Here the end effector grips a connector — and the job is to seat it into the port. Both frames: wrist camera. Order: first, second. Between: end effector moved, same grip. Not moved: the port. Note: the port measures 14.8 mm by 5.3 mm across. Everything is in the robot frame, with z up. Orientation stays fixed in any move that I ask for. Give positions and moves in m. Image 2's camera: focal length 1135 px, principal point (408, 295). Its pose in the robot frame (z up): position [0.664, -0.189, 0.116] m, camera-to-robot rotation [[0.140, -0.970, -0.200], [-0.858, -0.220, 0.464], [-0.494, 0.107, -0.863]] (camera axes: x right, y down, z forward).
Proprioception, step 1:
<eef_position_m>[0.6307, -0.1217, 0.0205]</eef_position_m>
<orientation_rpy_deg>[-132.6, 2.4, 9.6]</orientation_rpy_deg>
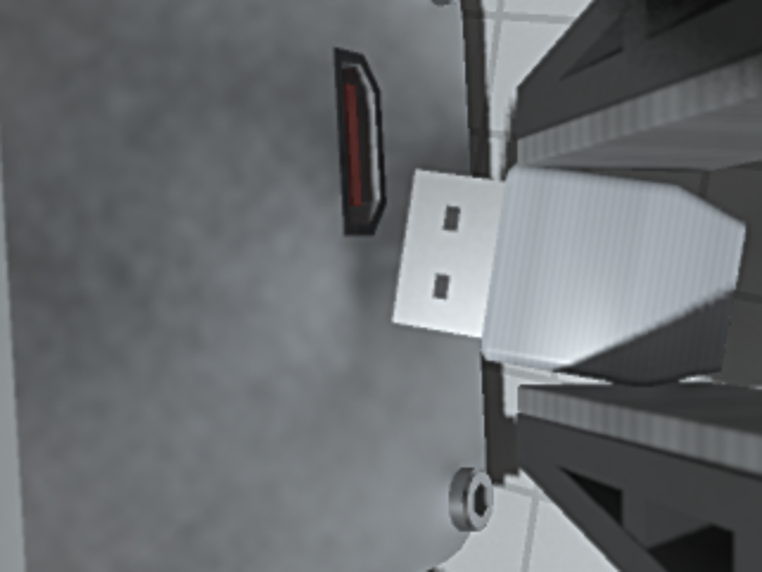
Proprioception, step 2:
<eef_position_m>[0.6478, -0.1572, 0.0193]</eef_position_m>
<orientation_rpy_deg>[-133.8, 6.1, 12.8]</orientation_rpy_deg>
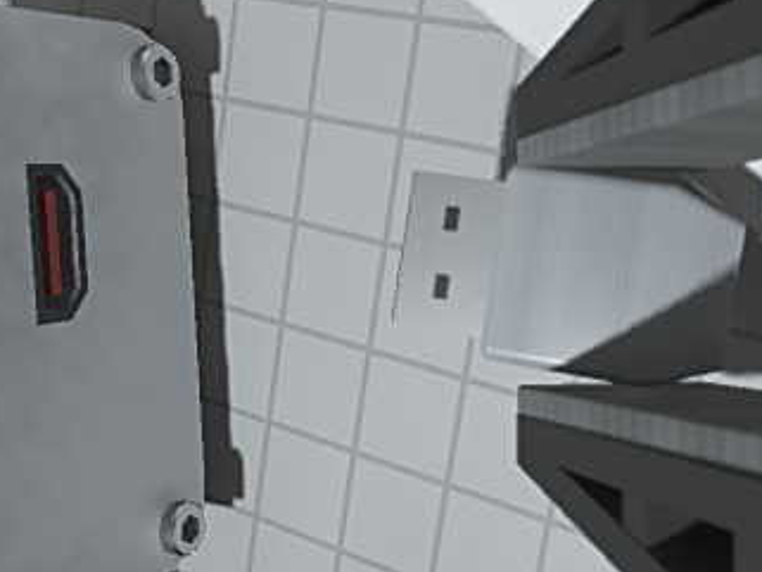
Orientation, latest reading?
[-133.8, 6.1, 12.8]
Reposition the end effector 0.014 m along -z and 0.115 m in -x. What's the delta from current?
[-0.1150, 0.0000, -0.0140]
